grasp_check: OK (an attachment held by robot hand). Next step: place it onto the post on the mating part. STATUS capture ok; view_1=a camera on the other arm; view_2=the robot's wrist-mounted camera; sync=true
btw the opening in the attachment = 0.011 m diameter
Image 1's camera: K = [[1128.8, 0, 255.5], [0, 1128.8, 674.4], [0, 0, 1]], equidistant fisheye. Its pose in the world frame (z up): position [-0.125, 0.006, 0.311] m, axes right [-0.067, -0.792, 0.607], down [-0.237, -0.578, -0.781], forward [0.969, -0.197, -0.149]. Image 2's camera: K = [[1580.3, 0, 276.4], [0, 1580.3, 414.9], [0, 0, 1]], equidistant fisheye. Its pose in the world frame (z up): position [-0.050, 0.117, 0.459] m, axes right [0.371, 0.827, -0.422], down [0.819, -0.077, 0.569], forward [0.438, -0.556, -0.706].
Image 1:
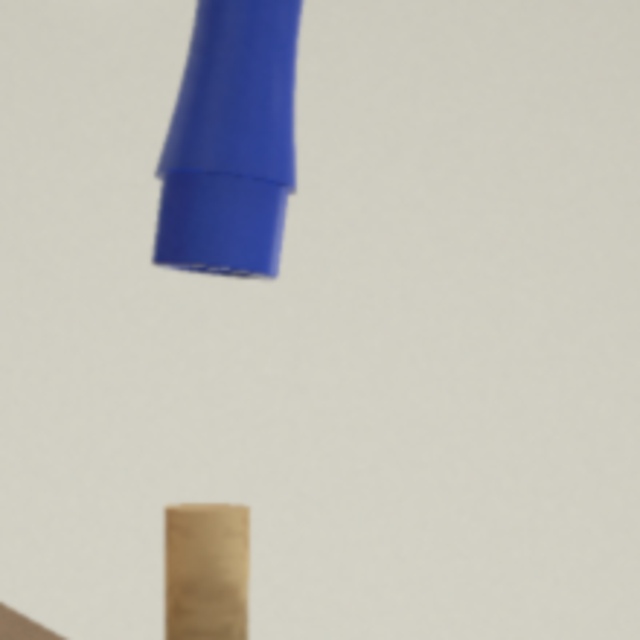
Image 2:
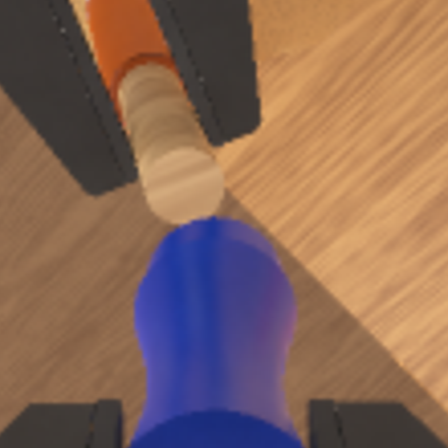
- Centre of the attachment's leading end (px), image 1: (214, 272)
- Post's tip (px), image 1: (207, 507)
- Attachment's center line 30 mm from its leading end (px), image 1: (245, 38)
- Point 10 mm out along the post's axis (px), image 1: (207, 424)
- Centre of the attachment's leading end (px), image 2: (215, 281)
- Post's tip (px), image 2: (185, 187)
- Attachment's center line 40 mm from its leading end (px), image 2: (215, 426)
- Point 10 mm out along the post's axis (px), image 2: (193, 209)
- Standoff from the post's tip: 28.7 mm
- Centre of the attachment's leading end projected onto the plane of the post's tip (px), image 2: (188, 208)
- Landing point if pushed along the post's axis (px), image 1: (212, 504)
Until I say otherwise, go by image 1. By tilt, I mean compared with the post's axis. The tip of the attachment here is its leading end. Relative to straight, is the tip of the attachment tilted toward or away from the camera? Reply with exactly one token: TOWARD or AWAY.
AWAY
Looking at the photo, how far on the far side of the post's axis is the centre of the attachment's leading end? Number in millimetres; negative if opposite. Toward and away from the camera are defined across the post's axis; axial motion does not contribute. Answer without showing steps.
2.9
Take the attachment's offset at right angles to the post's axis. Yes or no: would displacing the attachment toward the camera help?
Yes
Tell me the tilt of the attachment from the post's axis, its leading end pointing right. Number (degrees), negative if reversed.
-6.3
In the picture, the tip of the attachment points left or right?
left
